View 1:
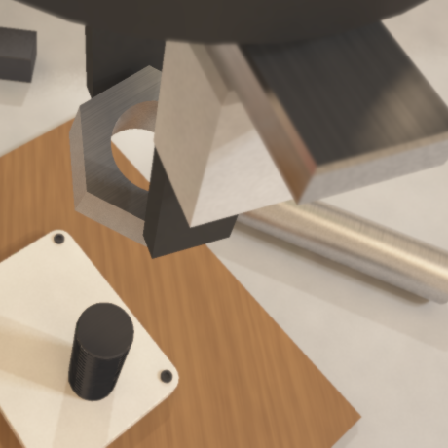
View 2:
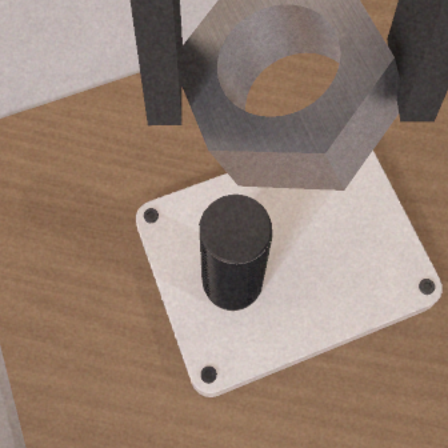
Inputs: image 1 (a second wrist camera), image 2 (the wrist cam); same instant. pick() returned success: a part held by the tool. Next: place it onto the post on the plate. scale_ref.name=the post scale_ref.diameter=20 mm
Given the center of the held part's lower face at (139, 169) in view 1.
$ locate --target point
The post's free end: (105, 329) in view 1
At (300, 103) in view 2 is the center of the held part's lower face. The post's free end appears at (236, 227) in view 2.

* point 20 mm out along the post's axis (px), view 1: (111, 306)
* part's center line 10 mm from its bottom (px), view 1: (150, 156)
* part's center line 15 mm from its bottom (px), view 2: (280, 64)
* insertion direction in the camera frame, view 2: [0.00, 0.48, 0.88]
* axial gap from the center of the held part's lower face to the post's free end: 79.3 mm
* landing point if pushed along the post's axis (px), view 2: (273, 239)
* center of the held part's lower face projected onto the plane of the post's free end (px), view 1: (106, 299)

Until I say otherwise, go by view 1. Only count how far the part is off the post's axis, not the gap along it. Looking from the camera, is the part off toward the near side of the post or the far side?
Far side

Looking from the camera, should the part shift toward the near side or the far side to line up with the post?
Near side

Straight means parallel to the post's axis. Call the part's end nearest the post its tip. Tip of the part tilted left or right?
Left

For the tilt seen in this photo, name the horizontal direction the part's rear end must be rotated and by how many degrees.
Left, 9°

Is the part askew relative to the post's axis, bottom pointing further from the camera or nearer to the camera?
further

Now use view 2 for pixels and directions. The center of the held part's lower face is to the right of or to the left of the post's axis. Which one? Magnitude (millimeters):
right, 10.1 mm

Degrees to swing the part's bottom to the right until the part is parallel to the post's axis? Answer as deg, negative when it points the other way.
-17

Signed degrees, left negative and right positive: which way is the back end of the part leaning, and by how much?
-17°
